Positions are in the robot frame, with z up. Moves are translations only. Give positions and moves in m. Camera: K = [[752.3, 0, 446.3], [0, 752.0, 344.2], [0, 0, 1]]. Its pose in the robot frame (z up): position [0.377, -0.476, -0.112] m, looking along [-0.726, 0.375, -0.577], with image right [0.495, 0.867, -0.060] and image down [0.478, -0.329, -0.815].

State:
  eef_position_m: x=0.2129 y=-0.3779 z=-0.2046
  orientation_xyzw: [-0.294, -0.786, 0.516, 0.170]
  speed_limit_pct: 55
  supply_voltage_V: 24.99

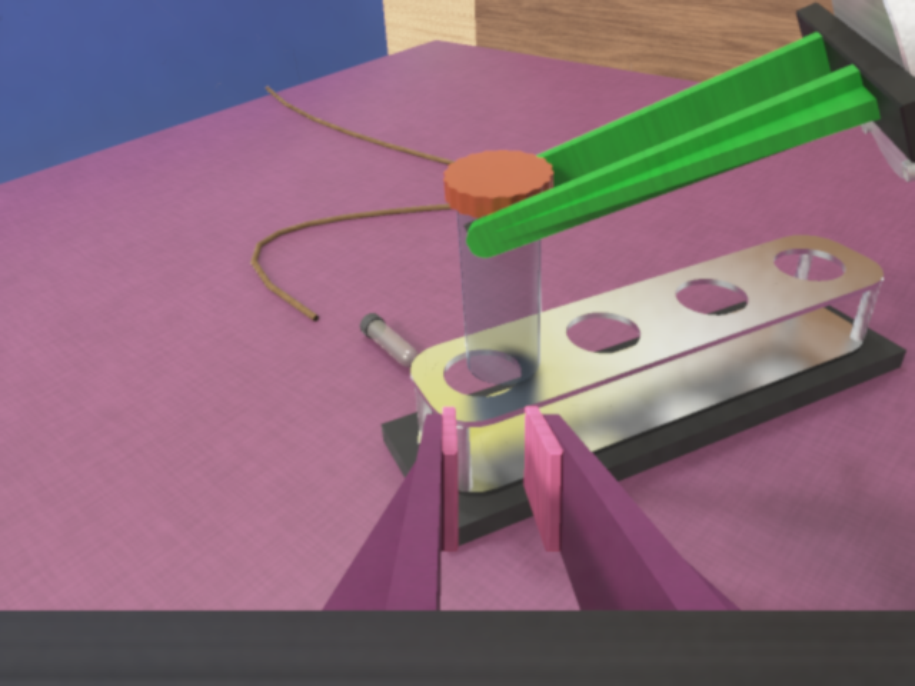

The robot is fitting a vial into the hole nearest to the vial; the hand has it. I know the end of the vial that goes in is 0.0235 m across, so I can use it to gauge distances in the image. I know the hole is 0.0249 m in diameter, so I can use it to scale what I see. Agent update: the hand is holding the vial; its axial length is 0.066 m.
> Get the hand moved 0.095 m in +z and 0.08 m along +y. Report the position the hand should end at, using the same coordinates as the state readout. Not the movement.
x=0.2129 y=-0.2979 z=-0.1096
